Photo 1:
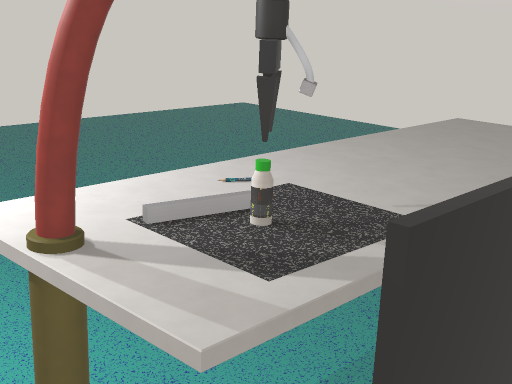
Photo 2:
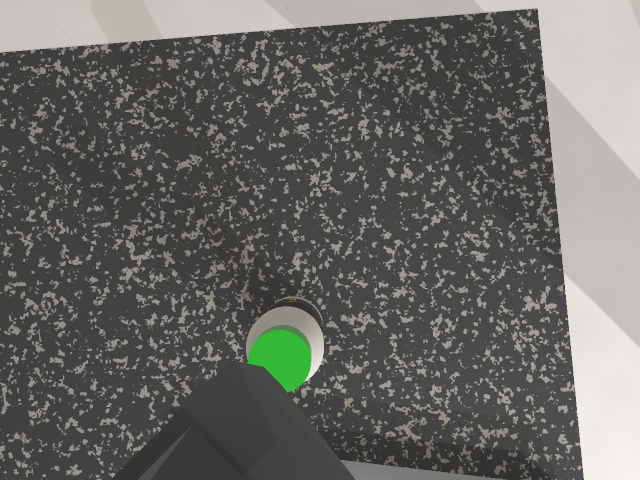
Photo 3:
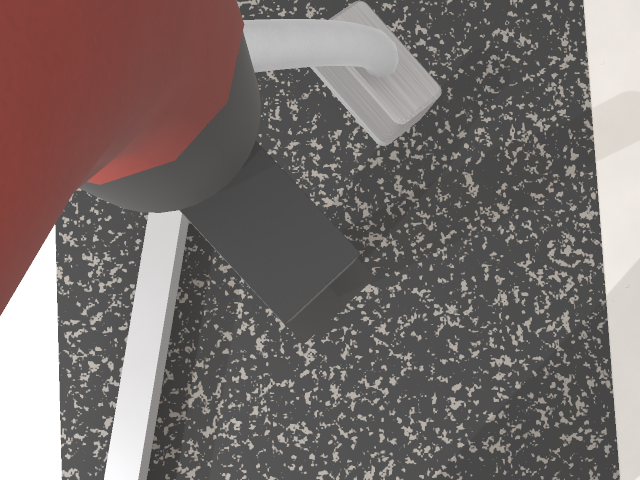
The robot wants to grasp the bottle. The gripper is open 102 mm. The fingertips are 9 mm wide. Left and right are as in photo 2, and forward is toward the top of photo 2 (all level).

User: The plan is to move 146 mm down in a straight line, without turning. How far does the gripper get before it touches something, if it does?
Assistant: About 34 mm
